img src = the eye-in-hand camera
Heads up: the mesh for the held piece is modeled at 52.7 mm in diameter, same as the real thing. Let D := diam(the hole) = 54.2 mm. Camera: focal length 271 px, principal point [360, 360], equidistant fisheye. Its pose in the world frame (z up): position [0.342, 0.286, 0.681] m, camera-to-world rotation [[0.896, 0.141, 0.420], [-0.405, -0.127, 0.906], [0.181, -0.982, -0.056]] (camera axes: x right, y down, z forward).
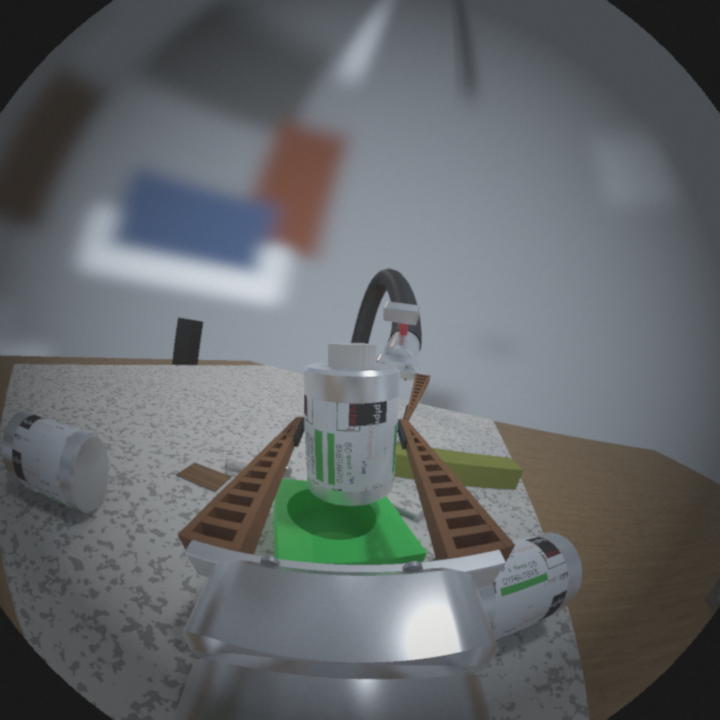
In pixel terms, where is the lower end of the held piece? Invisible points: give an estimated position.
[350, 484]

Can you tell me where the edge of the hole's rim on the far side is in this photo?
[337, 489]

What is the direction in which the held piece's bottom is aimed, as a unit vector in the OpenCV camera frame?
[-0.02, 1.00, 0.08]

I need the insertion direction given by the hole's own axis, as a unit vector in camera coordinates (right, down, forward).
[-0.18, 0.98, 0.06]

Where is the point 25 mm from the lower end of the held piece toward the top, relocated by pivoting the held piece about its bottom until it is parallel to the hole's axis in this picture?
[357, 448]

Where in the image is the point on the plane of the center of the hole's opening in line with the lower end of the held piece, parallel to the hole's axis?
[346, 503]

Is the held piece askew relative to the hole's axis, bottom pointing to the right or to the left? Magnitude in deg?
9° right

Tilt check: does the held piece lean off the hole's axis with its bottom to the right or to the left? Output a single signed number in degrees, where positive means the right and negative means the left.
9

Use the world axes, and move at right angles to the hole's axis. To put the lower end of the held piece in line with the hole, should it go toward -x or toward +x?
-x

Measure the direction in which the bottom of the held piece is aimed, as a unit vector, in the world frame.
[0.16, -0.04, -0.99]

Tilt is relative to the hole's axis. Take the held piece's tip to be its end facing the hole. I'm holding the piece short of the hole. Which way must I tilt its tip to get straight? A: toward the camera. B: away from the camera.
A

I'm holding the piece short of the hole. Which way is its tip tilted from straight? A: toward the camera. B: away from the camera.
B

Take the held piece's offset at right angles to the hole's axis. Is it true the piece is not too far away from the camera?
No

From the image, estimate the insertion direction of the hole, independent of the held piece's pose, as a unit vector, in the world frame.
[0.00, 0.00, -1.00]
